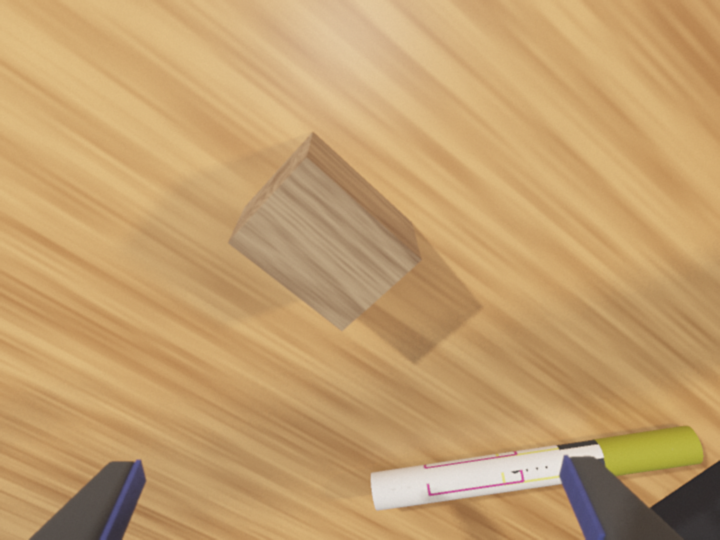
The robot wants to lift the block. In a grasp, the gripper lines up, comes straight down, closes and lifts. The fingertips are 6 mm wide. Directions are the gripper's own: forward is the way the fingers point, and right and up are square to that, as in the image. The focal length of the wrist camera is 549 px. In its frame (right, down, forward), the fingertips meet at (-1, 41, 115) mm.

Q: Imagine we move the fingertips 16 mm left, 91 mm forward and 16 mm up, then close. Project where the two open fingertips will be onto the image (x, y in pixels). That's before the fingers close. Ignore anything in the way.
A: (176, 227) and (430, 226)

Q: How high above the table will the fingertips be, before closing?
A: 8 mm

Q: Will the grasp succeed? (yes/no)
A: yes
